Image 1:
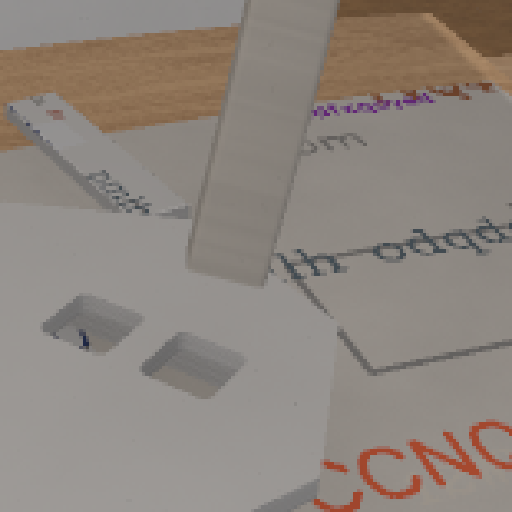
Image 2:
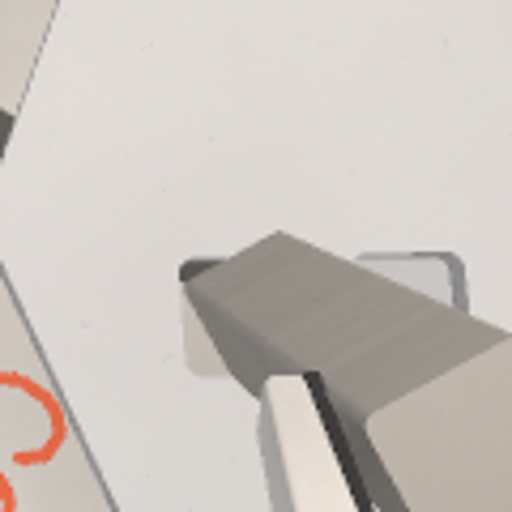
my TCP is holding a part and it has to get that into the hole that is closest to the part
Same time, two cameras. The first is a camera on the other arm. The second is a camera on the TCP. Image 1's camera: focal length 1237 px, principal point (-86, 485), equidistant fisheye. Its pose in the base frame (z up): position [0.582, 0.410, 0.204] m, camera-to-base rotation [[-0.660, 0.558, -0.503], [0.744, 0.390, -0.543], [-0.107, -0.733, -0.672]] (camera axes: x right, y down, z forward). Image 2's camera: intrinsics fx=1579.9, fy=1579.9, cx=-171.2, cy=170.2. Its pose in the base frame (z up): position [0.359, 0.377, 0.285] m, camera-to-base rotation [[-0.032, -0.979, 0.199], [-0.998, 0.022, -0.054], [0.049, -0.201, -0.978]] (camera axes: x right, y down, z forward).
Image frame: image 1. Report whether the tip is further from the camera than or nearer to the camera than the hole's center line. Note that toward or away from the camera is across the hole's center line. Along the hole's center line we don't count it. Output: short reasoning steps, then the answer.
Image 1: tip at (225, 265), hole at (193, 364)
Image 2: tip at (260, 306), hole at (240, 316)
Let g be the gap along the axis, d the offset away from image 1's camera, and s the offset to the right in image 1
s ≈ 6.0 mm
In image 1 it looks 21.5 mm out along the axis: 0.8 g + 0.61 d - 0.01 s = 21.5
In image 2 it looks -0.3 mm across the axis (down is positive): 0.98 d + 0.2 s = -0.3
Solving: g = 28.1 mm, d = -1.5 mm
Answer: nearer

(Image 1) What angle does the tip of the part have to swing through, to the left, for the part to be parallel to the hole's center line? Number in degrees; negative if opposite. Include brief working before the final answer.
Tip at (225, 265)
50 mm back along its center line: (281, 40)
If it were straight, that would be at (232, 48)
The difference has a component of 50.9 px to the right
At about 5.05 px/mm, that's 50.9 / 5.05 = 10.1 mm
Its rear end leans asin(10.1 / 50) = 12° that way, so its tip points to the left
Answer: -12

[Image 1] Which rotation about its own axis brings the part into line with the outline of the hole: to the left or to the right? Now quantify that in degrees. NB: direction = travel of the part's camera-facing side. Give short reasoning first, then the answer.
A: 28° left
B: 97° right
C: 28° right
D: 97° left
Across its tip, its midline runs from (186, 255) to (263, 274)
Matched to the hole, that would run from (191, 250) to (259, 280)
So it's rolled about 28° to the right
Answer: A

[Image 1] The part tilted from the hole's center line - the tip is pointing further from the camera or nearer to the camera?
nearer

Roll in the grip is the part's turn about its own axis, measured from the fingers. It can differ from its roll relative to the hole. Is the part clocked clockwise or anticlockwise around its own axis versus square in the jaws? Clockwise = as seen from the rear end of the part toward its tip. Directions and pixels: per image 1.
anticlockwise
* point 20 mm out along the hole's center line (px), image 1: (196, 291)
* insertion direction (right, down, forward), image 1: [0.11, 0.73, 0.67]
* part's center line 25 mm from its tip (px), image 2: (308, 338)
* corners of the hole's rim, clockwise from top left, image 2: (177, 258), (293, 255), (304, 374), (186, 377)
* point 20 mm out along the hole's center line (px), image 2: (280, 301)
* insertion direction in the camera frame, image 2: [-0.05, 0.20, 0.98]
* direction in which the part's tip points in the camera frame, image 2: [0.02, -0.08, 1.00]
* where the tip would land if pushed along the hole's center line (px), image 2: (205, 326)
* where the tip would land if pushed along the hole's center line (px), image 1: (219, 370)
